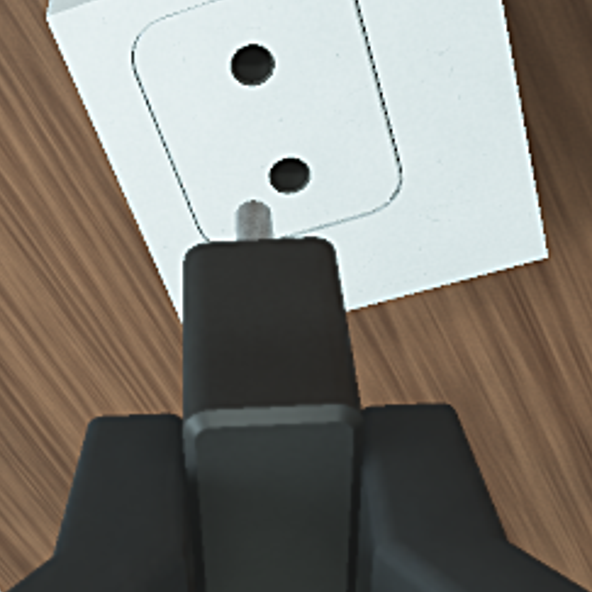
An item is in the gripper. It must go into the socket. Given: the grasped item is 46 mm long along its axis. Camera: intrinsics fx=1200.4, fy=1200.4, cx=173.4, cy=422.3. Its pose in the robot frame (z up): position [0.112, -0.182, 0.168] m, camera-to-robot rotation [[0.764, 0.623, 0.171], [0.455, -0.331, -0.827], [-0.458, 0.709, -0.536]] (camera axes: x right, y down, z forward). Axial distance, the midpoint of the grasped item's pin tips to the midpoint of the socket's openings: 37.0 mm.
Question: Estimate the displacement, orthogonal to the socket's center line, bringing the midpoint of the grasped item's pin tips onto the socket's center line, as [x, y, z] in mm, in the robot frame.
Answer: [2.0, 2.8, -1.8]

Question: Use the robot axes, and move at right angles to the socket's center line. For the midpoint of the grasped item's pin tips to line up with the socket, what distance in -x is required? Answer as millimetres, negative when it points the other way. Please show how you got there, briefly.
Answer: Move right ≈ 3.8 mm, along [0.70, 0.55, -0.46]
Move away from the camera ≈ -1.0 mm, along [0.66, -0.75, 0.11]
x: 3.8 × 0.7 + -1.0 × 0.66 = 2.0 mm
So: -2.0

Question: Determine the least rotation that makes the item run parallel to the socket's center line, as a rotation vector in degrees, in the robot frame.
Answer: [1, 0, 0]

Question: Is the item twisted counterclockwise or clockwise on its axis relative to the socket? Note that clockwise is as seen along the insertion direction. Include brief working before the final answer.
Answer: Across its tip, its midline runs from (238, 279) to (271, 277)
Matched to the socket, that would run from (238, 283) to (270, 273)
So it's rolled about 16° clockwise
So: clockwise

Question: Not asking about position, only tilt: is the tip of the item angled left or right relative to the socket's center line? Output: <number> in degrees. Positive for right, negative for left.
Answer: -1

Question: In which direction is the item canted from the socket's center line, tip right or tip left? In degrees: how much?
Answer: 1 degree left

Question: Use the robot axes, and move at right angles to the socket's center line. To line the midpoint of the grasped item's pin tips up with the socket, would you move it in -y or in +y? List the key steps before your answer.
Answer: Move right ≈ 3.8 mm, along [0.70, 0.55, -0.46]
Move away from the camera ≈ -1.0 mm, along [0.66, -0.75, 0.11]
y: 3.8 × 0.55 + -1.0 × -0.75 = 2.8 mm
So: +y

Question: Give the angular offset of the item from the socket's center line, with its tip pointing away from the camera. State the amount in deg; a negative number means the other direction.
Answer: 0

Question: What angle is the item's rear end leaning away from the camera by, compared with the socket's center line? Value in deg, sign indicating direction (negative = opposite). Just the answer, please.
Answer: 0

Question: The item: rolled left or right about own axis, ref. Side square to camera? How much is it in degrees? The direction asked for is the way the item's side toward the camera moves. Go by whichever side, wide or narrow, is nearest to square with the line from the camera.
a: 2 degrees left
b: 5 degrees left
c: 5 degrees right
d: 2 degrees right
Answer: d

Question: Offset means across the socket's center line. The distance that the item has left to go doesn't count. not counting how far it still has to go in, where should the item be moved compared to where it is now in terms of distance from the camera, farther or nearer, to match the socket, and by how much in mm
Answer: nearer, 1.0 mm

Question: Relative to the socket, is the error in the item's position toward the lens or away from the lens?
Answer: Away from the lens

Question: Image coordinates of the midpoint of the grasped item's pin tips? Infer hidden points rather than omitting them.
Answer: (254, 278)

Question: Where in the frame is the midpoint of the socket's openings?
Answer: (271, 122)

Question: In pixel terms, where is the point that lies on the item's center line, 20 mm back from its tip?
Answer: (262, 382)

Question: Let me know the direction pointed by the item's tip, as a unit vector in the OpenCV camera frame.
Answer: [0.01, -0.67, 0.74]
